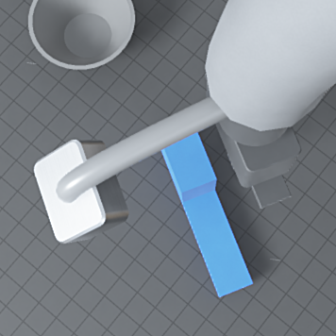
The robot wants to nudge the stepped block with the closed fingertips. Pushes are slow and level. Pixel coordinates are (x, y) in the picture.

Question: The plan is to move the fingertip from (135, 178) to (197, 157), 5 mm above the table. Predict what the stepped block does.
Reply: It slides, and turns clockwise by about 15° (seen from above).
